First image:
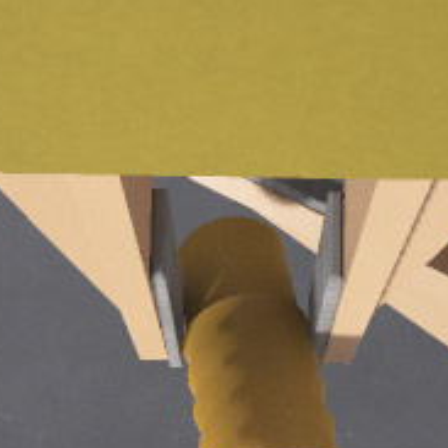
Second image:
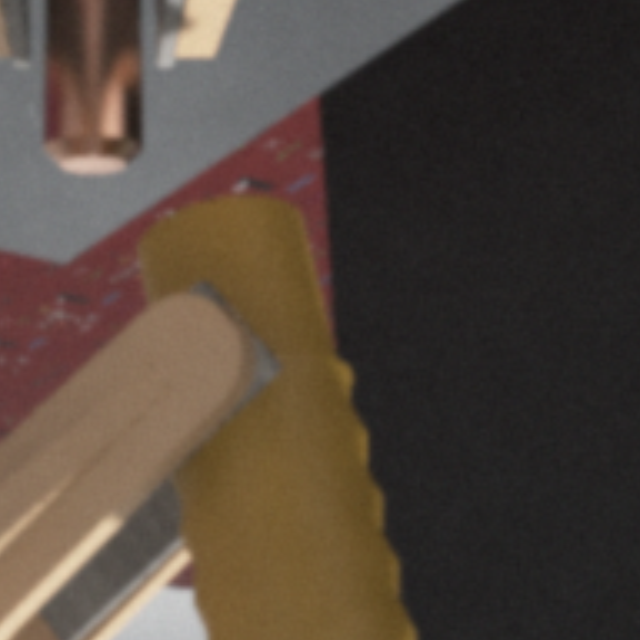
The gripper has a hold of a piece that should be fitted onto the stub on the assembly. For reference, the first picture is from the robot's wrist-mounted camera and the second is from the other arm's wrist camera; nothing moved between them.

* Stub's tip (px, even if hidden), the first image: (224, 143)
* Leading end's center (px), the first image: (229, 257)
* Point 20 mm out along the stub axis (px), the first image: (220, 204)
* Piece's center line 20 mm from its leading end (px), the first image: (249, 353)
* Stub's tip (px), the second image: (93, 165)
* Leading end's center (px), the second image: (219, 234)
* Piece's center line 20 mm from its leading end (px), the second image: (259, 419)
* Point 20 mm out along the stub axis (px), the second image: (93, 351)
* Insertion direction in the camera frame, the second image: [0.00, -0.98, 0.20]
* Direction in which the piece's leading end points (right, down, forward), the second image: [-0.16, -0.88, 0.44]
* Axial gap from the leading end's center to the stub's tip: 9.0 mm
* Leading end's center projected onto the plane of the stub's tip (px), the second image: (217, 148)
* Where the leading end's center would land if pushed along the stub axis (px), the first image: (230, 229)
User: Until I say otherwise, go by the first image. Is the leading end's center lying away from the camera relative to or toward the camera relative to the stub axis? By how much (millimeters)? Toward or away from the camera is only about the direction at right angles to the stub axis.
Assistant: Away, 14.4 mm
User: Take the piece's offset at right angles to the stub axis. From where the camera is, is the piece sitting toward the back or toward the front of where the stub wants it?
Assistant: back
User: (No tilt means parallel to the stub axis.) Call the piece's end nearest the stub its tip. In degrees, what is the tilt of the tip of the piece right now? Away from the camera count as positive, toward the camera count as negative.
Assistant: -14°
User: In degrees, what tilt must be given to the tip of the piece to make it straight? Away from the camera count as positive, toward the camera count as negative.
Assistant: +14°
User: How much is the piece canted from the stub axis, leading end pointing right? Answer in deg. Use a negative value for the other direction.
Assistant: -10
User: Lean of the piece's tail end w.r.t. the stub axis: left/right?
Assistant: Right
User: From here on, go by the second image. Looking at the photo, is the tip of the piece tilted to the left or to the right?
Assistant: To the left.
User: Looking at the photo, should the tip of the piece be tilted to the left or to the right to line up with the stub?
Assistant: To the right.
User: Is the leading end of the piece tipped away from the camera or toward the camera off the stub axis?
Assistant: Away
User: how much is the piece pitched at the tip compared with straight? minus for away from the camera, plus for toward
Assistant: -14°
